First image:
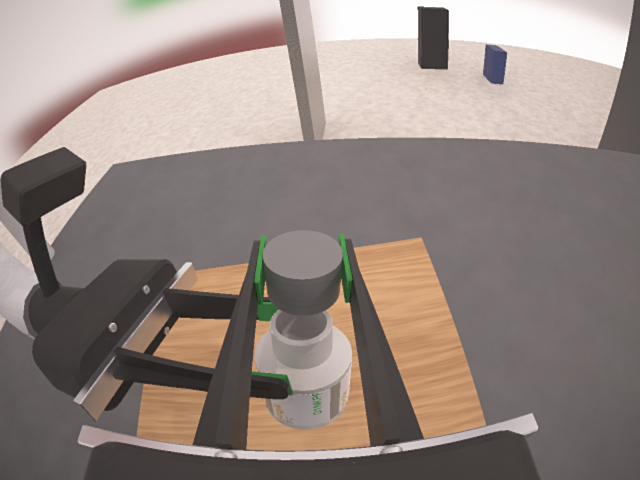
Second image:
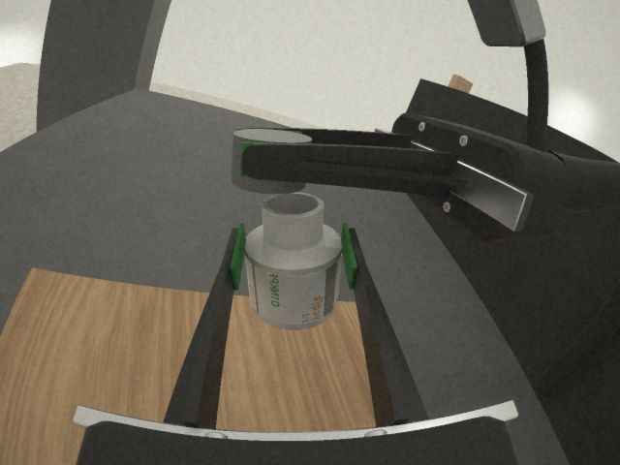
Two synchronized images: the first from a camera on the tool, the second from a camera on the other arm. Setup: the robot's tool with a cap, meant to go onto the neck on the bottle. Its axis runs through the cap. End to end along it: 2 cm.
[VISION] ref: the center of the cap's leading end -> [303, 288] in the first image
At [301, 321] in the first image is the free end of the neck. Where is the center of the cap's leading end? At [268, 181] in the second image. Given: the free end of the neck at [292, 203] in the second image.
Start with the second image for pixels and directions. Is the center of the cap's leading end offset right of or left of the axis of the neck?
left
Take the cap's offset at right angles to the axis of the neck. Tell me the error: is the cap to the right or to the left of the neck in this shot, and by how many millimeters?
To the left, 10 millimeters
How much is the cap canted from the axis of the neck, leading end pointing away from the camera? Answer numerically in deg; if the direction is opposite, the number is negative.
-2.5
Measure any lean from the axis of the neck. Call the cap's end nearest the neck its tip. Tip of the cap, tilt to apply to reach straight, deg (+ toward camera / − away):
-2.5°
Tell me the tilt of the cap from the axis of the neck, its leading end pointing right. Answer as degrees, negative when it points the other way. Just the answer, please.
-6.3
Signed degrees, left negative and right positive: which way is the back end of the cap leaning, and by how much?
+6.3°
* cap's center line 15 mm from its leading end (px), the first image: [302, 262]
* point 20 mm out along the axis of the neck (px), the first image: [298, 284]
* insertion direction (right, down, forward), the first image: [0.02, 0.88, 0.47]
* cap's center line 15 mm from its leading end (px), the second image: [271, 146]
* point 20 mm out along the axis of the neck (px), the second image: [292, 158]
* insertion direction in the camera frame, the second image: [-0.01, 0.88, 0.47]
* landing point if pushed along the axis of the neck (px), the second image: [269, 203]
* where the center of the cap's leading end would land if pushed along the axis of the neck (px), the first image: [304, 306]
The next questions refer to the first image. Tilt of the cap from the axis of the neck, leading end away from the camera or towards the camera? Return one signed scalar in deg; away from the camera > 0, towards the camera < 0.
6.7
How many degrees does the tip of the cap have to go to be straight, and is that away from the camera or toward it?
6.7°, toward the camera
